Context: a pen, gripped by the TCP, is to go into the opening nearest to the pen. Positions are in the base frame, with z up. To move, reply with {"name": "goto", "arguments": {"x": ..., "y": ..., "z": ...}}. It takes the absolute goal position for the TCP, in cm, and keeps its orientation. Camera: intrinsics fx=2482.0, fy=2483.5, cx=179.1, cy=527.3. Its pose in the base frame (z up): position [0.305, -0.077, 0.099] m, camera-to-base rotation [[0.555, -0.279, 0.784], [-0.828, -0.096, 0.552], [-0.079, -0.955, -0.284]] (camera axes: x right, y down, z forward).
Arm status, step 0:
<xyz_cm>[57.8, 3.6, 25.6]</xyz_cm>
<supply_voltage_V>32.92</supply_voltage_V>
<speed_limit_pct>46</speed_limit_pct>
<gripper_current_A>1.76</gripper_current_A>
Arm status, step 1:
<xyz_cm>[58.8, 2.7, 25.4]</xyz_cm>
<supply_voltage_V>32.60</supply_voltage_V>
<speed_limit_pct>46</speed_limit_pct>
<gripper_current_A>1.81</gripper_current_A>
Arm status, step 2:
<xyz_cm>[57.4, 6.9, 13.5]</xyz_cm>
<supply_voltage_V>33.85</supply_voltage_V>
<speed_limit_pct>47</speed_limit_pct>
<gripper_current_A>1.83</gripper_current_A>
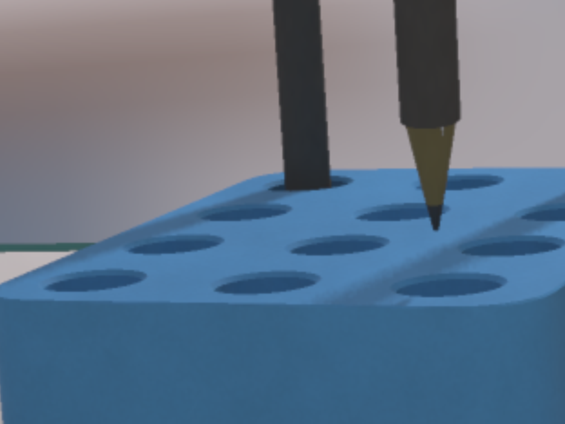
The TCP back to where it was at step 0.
{"name": "goto", "arguments": {"x": 57.8, "y": 3.6, "z": 25.6}}

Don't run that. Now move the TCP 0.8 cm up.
{"name": "goto", "arguments": {"x": 57.4, "y": 6.9, "z": 14.3}}

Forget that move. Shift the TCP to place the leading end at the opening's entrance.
{"name": "goto", "arguments": {"x": 57.5, "y": 6.8, "z": 12.8}}
